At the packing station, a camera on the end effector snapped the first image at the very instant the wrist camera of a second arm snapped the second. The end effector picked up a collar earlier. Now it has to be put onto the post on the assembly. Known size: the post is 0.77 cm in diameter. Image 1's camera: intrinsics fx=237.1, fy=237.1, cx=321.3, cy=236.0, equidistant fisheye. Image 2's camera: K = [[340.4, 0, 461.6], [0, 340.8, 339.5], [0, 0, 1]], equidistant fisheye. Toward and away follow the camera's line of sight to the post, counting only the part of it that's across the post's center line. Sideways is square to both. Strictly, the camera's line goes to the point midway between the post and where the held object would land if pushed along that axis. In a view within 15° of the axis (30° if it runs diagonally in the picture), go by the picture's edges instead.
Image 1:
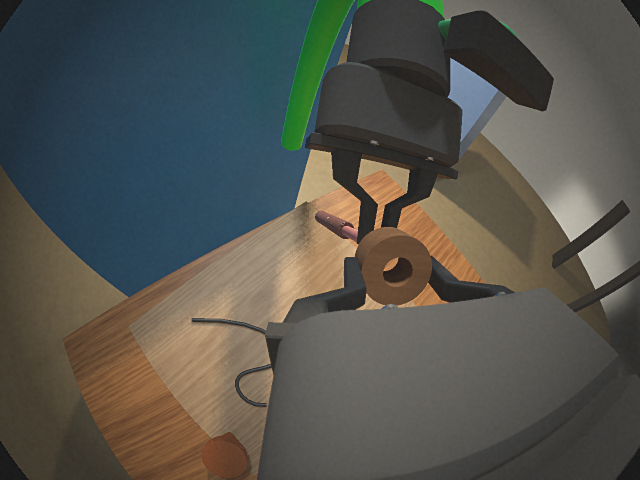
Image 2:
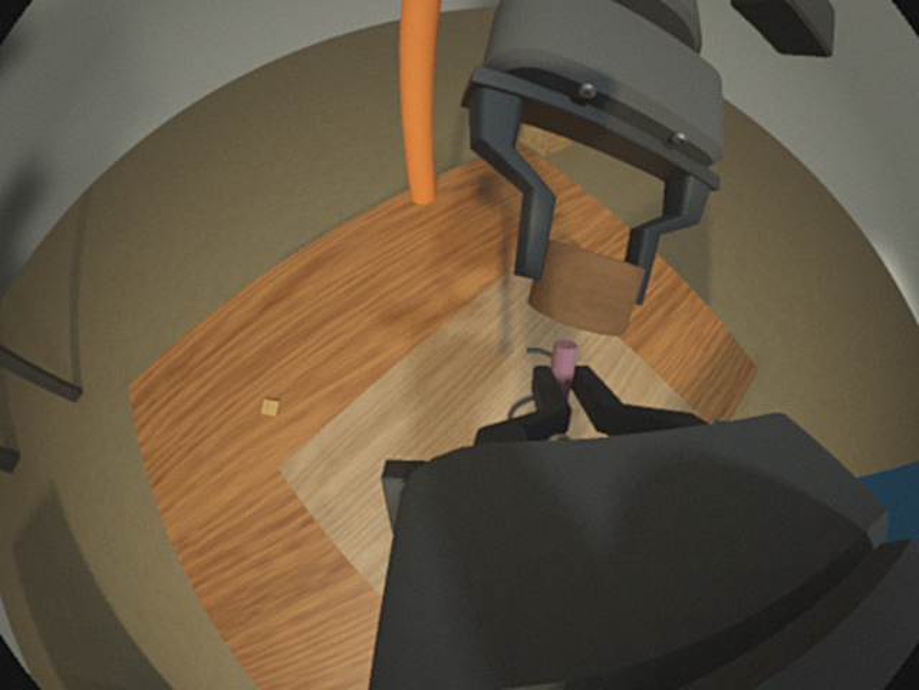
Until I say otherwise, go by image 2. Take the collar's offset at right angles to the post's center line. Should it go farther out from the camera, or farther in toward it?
Farther in toward the camera, 2.5 mm.
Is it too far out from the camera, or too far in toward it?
Too far out from the camera, 2.5 mm.
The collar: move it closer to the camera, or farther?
Closer
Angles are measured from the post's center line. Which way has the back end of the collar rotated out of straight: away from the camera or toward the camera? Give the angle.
Away from the camera, 6°
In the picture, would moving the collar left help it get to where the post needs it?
Yes
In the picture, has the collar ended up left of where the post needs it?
No
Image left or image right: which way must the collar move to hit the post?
Image left
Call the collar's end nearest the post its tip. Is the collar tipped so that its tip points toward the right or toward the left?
Its tip points toward the left.
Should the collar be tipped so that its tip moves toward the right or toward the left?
Its tip should move toward the right.
